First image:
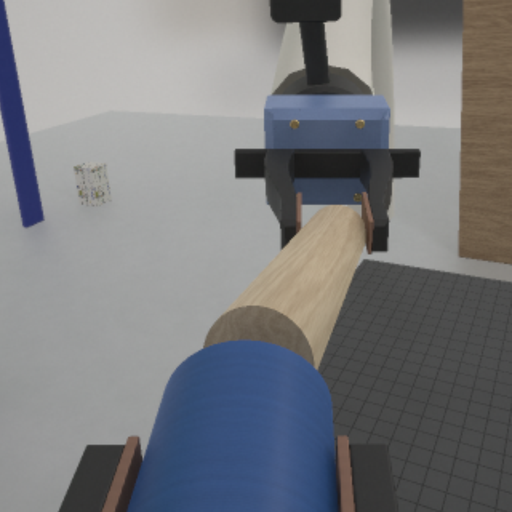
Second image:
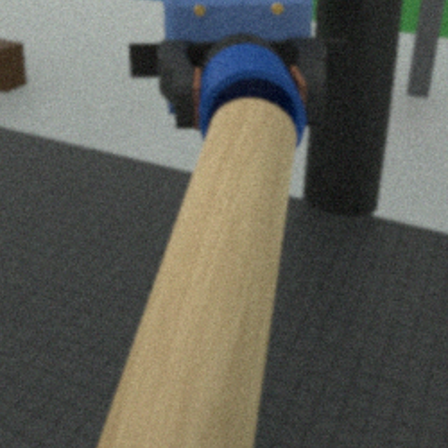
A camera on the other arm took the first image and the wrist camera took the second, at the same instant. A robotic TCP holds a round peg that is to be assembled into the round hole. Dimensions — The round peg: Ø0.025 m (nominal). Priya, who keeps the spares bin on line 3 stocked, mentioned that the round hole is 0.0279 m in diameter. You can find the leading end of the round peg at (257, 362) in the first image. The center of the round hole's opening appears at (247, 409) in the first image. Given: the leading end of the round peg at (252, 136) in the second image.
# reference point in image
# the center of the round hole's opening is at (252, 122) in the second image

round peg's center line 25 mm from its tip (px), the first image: (284, 318)
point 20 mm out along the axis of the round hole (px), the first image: (255, 339)
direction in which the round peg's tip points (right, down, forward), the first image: [-0.20, 0.07, -0.98]
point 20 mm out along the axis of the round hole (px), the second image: (257, 143)
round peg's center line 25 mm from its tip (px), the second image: (239, 191)
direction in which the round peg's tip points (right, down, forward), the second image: [0.19, -0.55, 0.82]
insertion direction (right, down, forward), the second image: [-0.01, -0.31, 0.95]
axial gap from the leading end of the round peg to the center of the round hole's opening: 13.0 mm
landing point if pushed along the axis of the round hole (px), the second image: (249, 122)
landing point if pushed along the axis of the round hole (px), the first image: (252, 409)

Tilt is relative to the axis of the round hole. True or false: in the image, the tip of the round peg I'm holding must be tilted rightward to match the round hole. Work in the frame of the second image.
False

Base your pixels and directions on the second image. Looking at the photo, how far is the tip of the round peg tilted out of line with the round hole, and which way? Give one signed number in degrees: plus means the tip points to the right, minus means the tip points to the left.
14°

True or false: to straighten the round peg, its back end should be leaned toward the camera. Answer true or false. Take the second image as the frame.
true

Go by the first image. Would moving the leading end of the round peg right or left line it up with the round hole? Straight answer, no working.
left

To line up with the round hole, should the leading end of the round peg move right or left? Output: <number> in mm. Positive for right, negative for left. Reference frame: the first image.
-0.9

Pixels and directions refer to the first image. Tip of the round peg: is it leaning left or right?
Left.

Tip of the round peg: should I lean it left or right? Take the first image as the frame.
Right.
